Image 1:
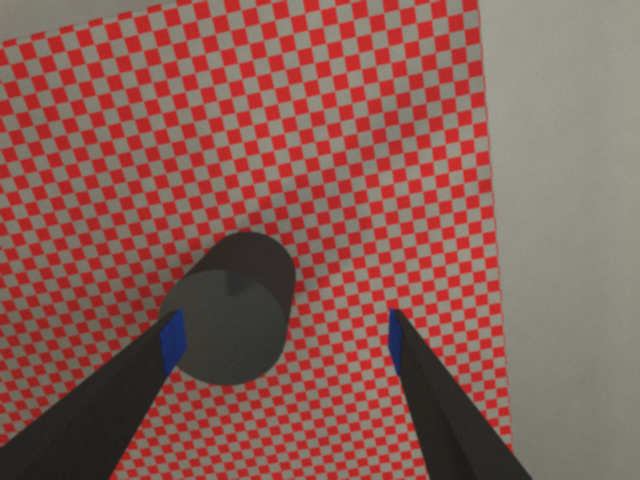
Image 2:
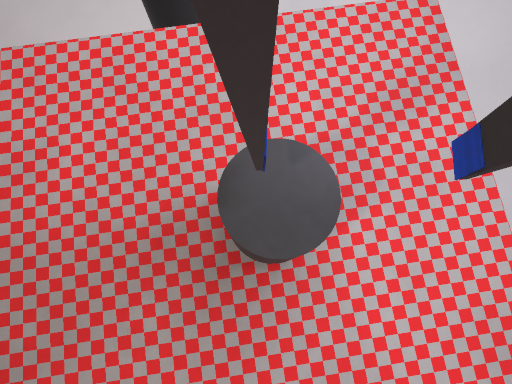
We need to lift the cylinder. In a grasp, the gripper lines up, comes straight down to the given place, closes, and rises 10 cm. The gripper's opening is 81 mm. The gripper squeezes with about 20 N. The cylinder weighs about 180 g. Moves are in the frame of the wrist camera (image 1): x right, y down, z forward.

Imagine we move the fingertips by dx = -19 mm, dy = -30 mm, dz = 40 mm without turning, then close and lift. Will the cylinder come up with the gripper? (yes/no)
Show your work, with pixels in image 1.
Open fingertips: (175, 250) and (335, 249)
Their height above the table: 47 mm
Way in: clear.
The fingers overlap it by 23 mm from their tips.
They meet a corner or a slope.
That's too steep for friction to hold.
Answer: no

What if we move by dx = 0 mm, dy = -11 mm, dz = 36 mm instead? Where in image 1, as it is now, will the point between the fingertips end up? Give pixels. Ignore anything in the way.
(293, 287)

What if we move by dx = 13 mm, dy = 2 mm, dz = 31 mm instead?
(319, 316)

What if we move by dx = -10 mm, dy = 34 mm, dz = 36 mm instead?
(273, 379)

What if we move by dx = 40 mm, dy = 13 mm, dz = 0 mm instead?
(388, 361)

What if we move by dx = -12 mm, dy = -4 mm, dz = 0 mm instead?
(255, 316)

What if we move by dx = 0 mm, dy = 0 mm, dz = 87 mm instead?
(299, 294)

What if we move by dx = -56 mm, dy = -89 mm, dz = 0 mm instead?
(146, 105)
